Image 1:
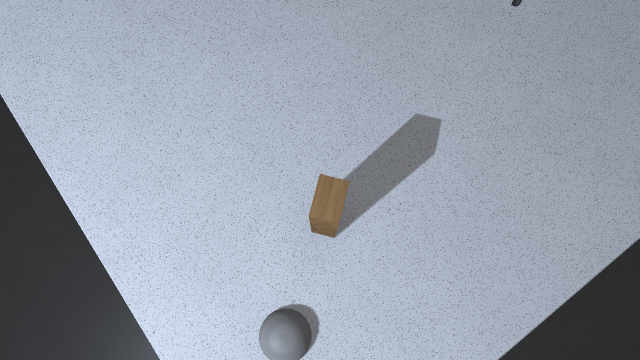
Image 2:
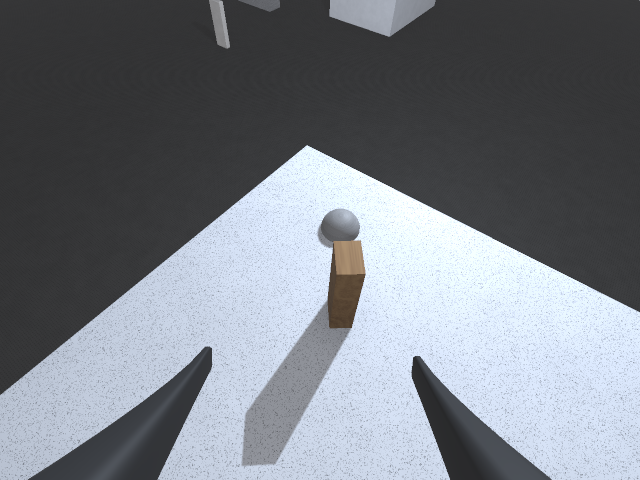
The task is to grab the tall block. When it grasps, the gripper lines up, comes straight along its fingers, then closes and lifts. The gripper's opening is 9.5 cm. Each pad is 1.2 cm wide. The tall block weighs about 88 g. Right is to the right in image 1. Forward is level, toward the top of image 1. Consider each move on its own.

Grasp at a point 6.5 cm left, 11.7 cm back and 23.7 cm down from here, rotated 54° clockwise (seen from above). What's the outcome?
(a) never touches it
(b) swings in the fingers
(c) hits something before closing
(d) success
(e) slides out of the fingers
e

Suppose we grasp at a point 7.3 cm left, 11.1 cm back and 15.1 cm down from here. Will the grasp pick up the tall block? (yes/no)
yes

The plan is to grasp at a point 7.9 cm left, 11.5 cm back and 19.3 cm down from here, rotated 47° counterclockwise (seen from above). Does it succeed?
No.

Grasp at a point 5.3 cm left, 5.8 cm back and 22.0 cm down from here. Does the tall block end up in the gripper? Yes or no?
No

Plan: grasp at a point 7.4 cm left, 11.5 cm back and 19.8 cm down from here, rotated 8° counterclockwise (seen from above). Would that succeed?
Yes.

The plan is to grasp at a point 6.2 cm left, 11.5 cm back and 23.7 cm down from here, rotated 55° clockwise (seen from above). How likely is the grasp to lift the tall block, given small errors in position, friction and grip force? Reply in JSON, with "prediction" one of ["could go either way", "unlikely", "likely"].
{"prediction": "unlikely"}

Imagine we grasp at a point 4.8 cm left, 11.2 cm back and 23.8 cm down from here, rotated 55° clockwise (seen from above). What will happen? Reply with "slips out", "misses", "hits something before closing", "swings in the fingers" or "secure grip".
misses

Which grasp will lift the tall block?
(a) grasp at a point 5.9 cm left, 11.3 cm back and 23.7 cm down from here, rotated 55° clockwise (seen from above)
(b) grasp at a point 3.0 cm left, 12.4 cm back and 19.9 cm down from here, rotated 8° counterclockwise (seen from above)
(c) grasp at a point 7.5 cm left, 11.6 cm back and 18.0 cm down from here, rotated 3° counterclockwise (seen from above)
(c)

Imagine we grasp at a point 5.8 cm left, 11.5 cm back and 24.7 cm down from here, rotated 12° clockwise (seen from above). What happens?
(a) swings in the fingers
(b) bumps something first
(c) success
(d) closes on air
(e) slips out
b

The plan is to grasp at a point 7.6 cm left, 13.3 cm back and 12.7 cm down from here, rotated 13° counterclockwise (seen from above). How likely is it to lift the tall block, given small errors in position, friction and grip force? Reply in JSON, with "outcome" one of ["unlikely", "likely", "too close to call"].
{"outcome": "likely"}
